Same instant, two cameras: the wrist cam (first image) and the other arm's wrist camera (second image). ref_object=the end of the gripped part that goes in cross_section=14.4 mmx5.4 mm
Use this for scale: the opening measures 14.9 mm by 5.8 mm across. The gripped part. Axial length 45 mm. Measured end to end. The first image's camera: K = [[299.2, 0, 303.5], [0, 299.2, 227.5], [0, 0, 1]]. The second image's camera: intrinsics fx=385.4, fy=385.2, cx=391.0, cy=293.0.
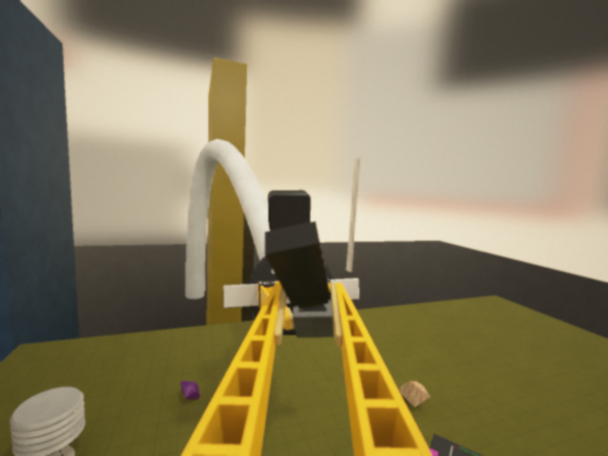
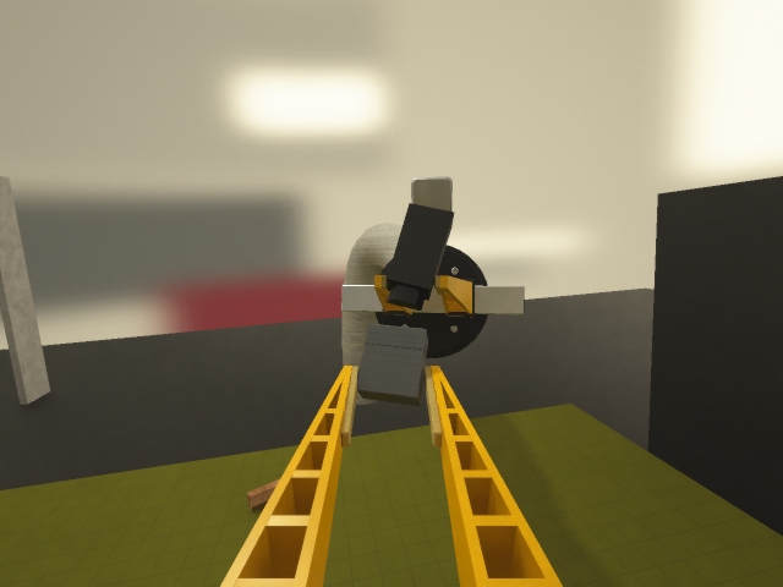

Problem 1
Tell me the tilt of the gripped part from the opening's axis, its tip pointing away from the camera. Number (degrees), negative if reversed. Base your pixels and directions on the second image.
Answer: 1

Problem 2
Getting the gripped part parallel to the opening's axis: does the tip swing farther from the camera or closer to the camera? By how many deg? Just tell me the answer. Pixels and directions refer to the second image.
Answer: closer, 1°

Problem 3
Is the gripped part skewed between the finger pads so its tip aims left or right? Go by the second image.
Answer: left

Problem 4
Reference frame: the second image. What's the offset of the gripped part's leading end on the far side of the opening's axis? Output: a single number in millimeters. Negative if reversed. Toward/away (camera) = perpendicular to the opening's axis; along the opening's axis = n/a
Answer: 5.8

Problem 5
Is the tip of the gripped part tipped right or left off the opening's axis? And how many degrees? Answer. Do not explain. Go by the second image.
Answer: left, 7°

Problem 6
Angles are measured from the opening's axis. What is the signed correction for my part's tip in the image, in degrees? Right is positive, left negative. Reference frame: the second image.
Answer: 7°
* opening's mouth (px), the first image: (312, 306)
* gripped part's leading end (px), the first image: (313, 301)
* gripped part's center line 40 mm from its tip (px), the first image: (293, 245)
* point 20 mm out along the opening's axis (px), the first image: (310, 284)
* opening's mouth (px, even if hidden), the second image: (399, 332)
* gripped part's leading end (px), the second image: (403, 304)
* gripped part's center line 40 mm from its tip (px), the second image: (428, 224)
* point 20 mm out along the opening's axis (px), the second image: (407, 284)
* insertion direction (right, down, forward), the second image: [-0.16, 0.87, -0.46]
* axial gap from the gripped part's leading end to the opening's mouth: 14.3 mm
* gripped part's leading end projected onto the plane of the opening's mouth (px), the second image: (398, 337)
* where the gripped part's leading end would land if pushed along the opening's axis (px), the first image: (314, 316)

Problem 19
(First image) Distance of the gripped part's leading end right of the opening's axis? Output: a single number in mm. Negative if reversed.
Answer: 0.6
